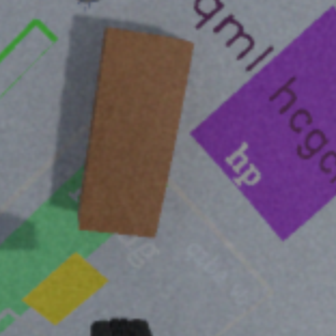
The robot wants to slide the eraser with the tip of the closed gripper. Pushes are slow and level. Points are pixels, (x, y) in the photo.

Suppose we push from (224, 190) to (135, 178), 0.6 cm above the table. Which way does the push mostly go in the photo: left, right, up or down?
left

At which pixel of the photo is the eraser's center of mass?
(131, 133)

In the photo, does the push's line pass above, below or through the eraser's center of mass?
Below it

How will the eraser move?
It slides, and turns clockwise by about 25° (seen from above).
